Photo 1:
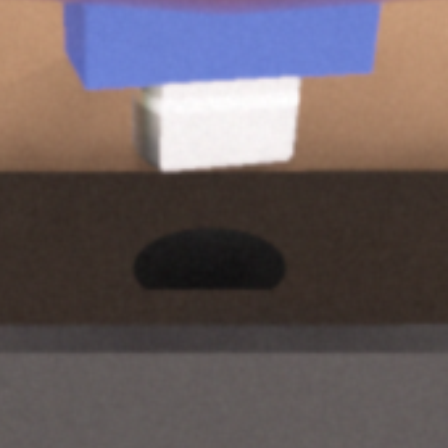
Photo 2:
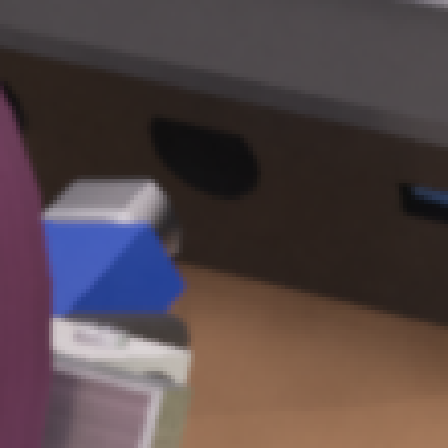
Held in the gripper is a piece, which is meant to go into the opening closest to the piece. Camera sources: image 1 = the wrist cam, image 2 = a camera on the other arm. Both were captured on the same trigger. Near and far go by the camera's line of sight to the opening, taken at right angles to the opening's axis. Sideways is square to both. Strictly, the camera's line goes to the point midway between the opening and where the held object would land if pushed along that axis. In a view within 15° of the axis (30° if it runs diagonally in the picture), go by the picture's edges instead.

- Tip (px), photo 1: (212, 146)
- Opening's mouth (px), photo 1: (209, 265)
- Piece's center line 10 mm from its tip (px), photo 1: (219, 35)
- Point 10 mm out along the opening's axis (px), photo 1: (208, 171)
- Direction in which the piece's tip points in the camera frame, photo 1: [-0.06, 0.89, 0.45]
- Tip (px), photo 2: (130, 207)
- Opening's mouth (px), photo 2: (204, 152)
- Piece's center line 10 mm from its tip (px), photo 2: (76, 266)
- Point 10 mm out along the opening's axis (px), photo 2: (159, 207)
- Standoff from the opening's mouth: 1.41 cm
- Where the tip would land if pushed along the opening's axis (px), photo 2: (195, 129)
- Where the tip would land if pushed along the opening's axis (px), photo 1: (213, 285)
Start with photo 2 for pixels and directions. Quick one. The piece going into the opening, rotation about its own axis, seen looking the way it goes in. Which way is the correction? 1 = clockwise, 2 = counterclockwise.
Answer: 1
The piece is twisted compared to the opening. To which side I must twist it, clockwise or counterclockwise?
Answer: Clockwise
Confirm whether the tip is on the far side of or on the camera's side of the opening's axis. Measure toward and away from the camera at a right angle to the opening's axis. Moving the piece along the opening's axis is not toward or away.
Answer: Camera's side
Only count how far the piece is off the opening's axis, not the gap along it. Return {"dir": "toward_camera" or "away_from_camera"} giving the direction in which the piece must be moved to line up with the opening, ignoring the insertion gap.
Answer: {"dir": "away_from_camera"}
